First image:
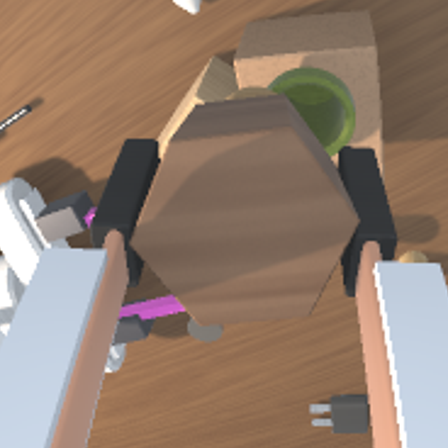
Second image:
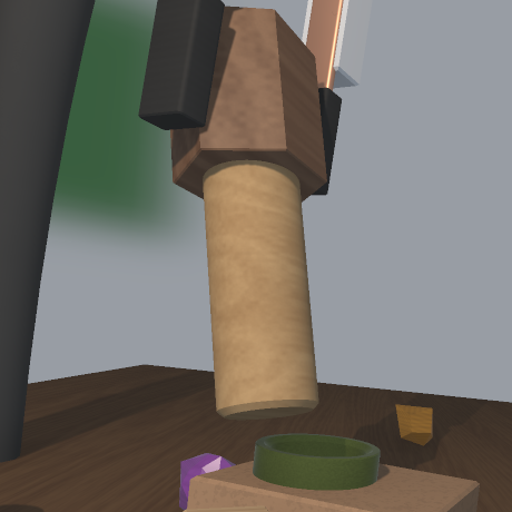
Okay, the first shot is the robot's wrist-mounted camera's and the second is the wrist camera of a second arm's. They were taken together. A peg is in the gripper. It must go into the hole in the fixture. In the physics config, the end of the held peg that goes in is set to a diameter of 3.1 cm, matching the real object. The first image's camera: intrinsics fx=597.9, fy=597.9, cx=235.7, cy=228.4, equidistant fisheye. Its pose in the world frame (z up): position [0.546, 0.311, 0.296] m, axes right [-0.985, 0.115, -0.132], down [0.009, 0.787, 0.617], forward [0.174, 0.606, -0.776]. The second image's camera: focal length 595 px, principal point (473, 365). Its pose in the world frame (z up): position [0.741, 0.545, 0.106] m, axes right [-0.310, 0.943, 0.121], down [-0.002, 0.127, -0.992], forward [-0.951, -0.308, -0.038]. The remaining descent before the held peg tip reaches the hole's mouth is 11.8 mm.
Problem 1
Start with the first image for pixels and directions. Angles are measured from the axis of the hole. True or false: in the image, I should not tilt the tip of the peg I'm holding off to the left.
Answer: True
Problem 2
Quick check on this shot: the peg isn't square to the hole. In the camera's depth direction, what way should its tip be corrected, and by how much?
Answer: Toward the camera, 18°
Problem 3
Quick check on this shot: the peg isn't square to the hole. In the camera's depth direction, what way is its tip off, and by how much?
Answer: Away from the camera, 18°
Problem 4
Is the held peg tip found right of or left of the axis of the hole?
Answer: left
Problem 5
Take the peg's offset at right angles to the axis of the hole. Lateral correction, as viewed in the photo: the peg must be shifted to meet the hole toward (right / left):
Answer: Right
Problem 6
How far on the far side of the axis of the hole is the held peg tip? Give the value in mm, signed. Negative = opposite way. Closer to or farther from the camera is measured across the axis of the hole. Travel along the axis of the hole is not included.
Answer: -1.9
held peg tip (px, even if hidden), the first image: (254, 122)
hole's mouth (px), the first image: (307, 121)
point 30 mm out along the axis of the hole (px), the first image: (304, 156)
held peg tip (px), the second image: (269, 413)
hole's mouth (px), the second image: (319, 445)
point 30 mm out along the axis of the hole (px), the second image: (329, 360)
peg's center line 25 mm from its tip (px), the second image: (263, 337)
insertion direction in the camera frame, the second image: [-0.12, 0.99, 0.04]
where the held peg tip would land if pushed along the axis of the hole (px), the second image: (265, 450)
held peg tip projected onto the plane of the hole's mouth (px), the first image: (257, 109)
